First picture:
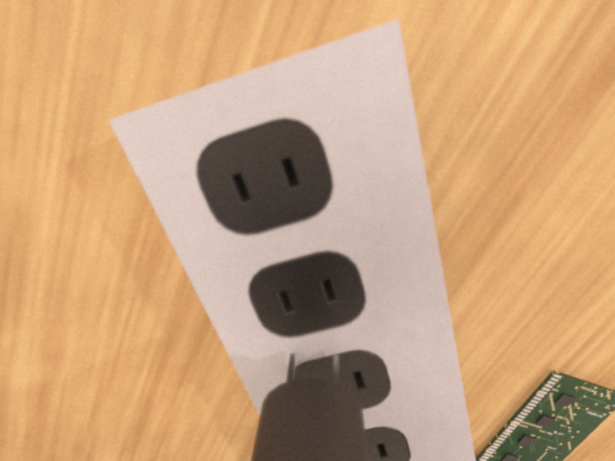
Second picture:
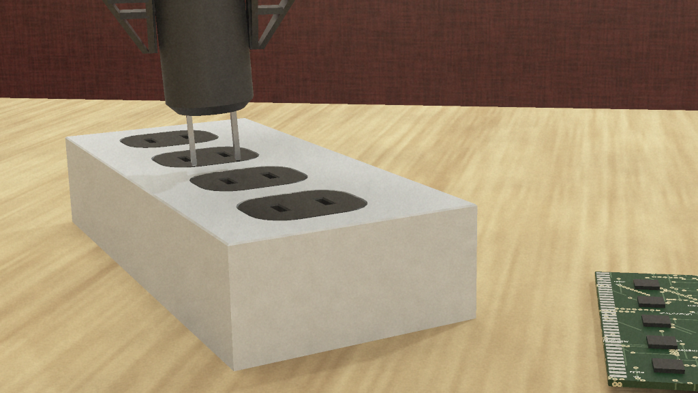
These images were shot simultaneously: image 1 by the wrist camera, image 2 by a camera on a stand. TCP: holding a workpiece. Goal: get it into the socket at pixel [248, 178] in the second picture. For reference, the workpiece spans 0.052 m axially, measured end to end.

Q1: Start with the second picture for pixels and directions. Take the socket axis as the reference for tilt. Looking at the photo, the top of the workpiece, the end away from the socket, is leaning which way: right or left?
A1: left
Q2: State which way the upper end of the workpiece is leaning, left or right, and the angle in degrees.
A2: Left, 3 degrees
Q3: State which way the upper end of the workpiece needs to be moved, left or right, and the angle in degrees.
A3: Right, 3 degrees
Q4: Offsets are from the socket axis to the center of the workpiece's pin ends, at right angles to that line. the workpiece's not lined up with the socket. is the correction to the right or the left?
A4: to the right
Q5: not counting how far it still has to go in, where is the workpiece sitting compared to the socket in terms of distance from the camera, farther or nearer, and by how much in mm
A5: farther, 12 mm
